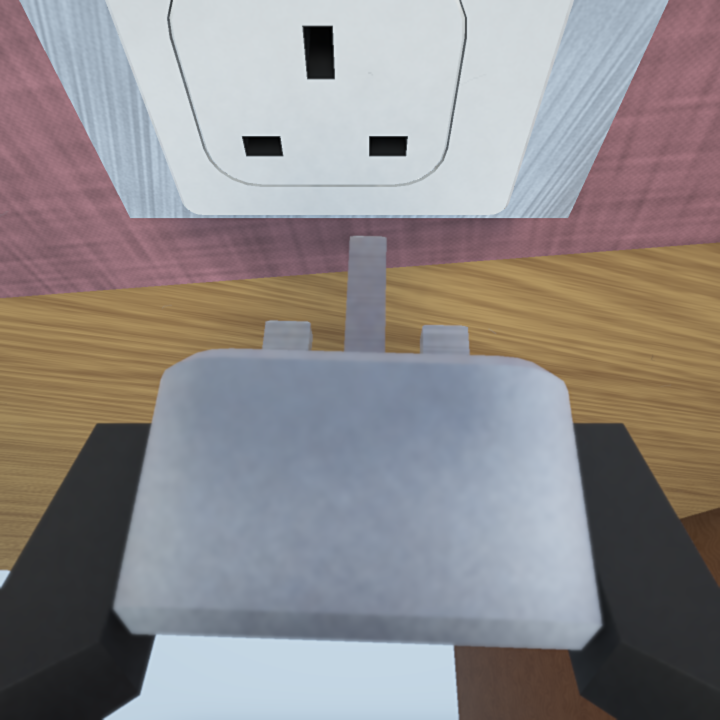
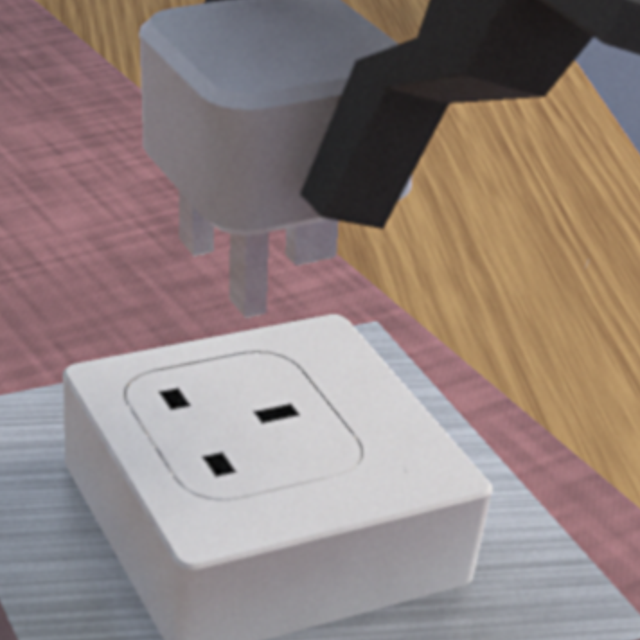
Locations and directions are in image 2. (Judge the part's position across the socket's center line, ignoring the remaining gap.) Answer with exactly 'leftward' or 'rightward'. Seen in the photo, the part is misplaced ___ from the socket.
rightward
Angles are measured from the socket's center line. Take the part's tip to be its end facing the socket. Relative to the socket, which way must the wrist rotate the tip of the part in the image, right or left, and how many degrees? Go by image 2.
Left, 2.8 degrees
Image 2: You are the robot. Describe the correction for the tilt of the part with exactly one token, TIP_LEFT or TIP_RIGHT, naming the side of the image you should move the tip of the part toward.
TIP_LEFT
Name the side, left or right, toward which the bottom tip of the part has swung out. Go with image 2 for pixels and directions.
right
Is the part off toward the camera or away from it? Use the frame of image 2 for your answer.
toward
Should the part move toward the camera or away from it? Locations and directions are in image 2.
away
